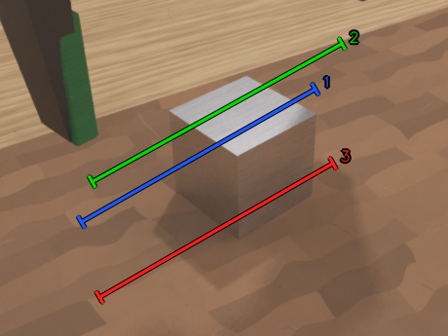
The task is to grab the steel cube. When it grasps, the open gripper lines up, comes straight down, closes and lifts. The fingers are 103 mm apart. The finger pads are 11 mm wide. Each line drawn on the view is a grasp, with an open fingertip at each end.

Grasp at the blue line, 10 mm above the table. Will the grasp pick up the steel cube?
Yes
